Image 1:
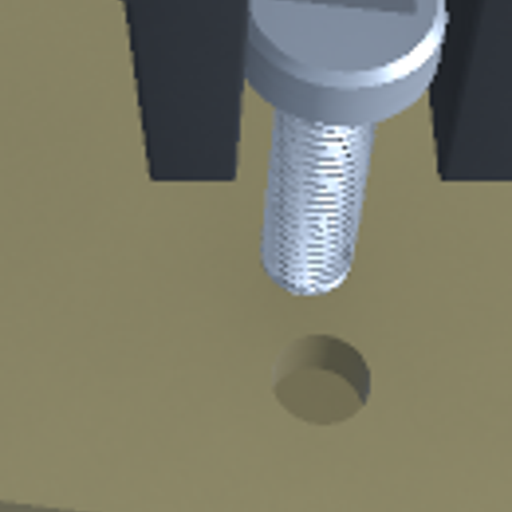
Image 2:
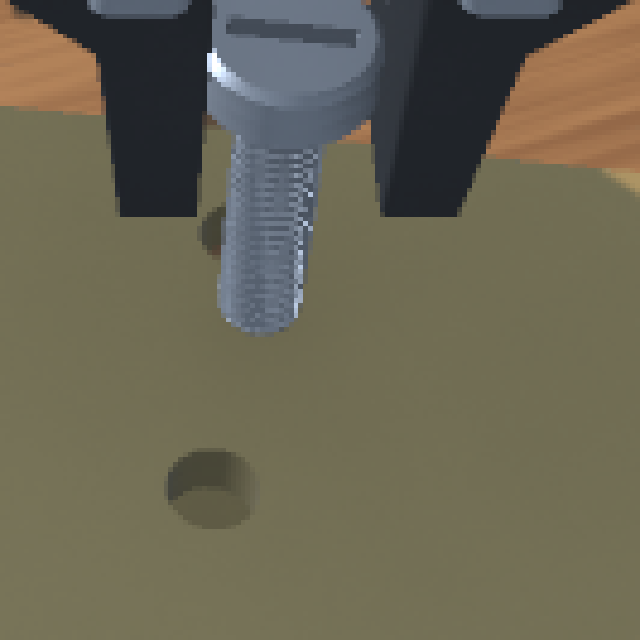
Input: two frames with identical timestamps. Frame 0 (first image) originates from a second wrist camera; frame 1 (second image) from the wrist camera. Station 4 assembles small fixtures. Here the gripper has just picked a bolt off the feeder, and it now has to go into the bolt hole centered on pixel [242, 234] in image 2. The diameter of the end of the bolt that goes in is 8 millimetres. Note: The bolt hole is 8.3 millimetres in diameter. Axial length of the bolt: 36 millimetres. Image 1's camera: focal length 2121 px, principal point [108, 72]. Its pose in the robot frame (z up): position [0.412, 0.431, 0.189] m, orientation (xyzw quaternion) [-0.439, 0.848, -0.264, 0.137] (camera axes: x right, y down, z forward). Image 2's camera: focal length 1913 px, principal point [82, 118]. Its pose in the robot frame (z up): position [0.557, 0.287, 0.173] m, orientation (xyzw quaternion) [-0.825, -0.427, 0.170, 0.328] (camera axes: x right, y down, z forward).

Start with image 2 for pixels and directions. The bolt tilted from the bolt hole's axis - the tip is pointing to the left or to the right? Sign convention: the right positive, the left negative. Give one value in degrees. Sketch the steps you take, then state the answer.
Tip at [259, 302]
30 mm back along its center line: [285, 85]
If it were straight, that would be at [284, 79]
The difference has a component of 2.2 px to the right
At about 12.16 px/mm, that's 2.2 / 12.16 = 0.2 mm
Its tail end leans asin(0.2 / 30) = 0° that way
=> 0
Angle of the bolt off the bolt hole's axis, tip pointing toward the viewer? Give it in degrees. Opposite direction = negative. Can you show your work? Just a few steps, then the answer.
Tip at [259, 302]
30 mm back along its center line: [285, 85]
If it were straight, that would be at [284, 79]
The difference has a component of 6.2 px toward the viewer
At about 8.59 px/mm, that's 6.2 / 8.59 = 0.7 mm
Its tail end leans asin(0.7 / 30) = 1° that way, so its tip points away from the viewer
=> -1
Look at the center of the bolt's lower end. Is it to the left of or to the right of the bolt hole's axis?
right
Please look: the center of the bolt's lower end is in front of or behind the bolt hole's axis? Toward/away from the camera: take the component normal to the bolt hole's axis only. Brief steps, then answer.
Image 2: tip at [259, 302], bolt hole at [242, 234]
Image 1: tip at [305, 257], bolt hole at [321, 379]
Let g be the gap along the axis, d the offset away from image 2's camera, and s the offset to the right in image 2
s ≈ 2.3 mm
In image 2 it looks -6.2 mm out along the axis: 0.65 g + 0.76 d - 0.01 s = -6.2
In image 1 it looks 9.9 mm out along the axis: 0.45 g - 0.89 d - 0.07 s = 9.9
Solving: g = 2.3 mm, d = -10.1 mm
=> in front
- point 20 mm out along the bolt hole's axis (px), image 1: [342, 261]
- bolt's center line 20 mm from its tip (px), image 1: [324, 124]
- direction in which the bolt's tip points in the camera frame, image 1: [0.00, 0.59, 0.81]
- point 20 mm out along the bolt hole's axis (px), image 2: [255, 93]
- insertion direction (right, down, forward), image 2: [0.00, 0.69, 0.73]
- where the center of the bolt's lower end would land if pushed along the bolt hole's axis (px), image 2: [257, 318]
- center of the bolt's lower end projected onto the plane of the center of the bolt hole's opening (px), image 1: [303, 270]
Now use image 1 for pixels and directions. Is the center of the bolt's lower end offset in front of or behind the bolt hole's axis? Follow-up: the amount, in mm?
10.0 mm behind
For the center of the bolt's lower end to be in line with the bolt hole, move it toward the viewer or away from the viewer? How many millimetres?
10.0 mm toward
